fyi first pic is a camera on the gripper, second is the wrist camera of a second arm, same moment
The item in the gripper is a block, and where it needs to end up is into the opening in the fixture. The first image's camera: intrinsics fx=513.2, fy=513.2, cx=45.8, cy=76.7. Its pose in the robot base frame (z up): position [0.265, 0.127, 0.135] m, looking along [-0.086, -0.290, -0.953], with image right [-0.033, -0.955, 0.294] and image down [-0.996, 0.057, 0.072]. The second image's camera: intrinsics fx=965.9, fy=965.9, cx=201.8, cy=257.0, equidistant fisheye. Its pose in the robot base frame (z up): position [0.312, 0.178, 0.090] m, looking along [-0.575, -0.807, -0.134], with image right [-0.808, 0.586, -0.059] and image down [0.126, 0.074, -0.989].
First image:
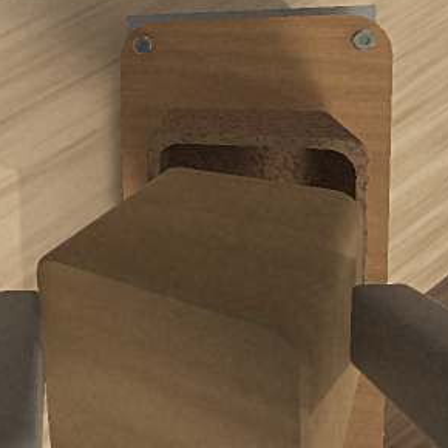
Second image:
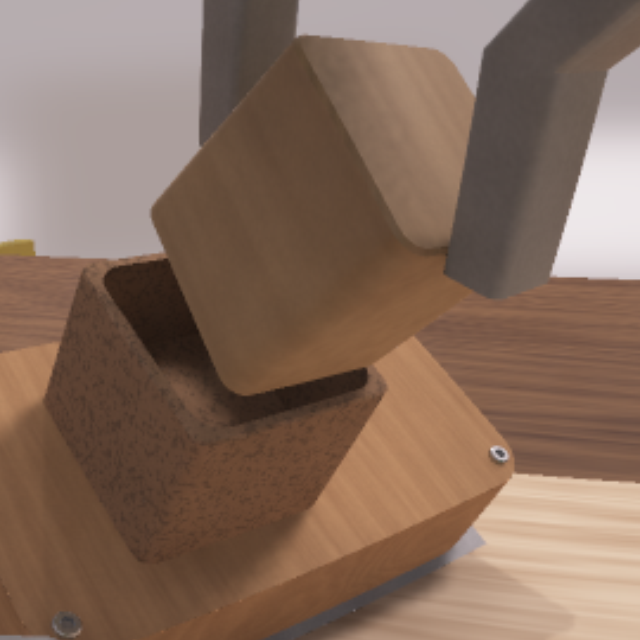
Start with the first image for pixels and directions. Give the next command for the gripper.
Swing the block's rear end 19 degrees to the right and 2 degrees toward the viewer, pivoting on its leading end. Shift the block 2.0 mm toward the viewer. Then guide it straight in.
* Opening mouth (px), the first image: (250, 236)
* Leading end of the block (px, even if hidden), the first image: (252, 266)
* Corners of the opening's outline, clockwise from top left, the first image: (156, 142), (357, 150), (353, 338), (158, 310)
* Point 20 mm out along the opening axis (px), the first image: (256, 290)
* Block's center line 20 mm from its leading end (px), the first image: (207, 333)
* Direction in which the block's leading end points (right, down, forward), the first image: [0.61, -0.16, 0.78]
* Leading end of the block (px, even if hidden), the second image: (266, 286)
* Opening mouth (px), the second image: (237, 327)
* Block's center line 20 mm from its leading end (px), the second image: (350, 210)
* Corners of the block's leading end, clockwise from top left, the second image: (146, 206), (297, 196), (377, 360), (228, 397)
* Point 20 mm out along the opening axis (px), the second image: (285, 222)
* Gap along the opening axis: 7.8 mm
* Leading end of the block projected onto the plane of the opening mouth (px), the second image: (248, 325)
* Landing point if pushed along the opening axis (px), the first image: (250, 247)

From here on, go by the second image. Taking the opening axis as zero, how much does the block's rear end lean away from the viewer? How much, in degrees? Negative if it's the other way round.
-9

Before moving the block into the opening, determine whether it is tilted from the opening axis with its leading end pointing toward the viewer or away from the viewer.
Away
